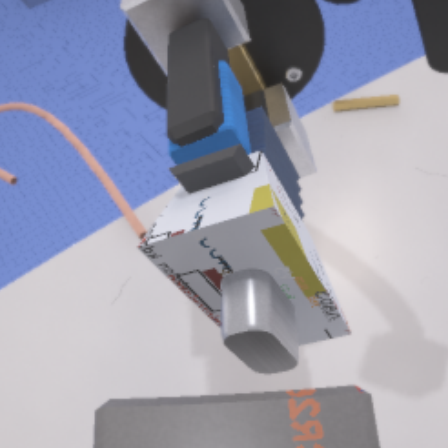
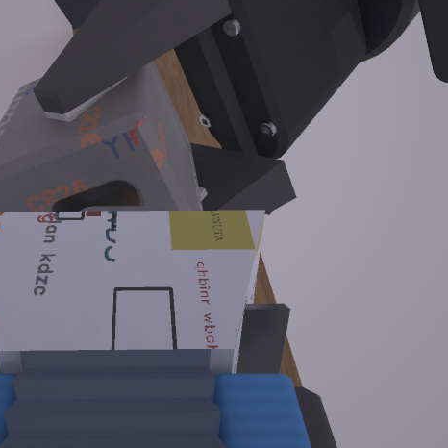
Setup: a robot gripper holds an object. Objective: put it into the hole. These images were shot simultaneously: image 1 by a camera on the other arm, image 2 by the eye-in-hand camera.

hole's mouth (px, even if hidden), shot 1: x=255, y=427
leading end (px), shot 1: x=262, y=353
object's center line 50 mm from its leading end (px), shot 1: x=251, y=149
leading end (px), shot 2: x=123, y=224
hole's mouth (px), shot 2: x=94, y=210
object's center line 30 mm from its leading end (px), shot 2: x=117, y=367
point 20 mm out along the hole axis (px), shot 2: x=85, y=281
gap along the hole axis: 11 mm
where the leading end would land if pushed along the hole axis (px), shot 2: x=125, y=191
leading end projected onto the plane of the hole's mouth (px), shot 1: x=267, y=411
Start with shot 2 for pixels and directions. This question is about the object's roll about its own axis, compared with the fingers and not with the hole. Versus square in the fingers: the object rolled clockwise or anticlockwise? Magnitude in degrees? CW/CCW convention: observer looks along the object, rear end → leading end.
0.0 deg
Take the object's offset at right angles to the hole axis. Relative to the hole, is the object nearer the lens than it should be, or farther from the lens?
Nearer
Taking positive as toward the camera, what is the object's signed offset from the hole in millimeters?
+6 mm
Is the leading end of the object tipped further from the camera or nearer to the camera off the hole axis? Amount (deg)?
further, 2.4 deg
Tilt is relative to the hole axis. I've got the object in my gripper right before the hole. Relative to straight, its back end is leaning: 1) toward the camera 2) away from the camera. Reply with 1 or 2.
1
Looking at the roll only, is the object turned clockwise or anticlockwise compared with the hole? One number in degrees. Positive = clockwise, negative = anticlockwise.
23.3
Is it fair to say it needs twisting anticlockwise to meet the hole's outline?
Yes
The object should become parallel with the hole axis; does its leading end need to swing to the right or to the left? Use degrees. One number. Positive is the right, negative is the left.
0.1
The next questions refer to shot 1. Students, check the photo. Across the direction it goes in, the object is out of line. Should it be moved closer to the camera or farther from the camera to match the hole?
Farther
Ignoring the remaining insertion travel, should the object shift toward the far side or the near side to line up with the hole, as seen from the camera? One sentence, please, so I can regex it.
It should shift toward the far side.
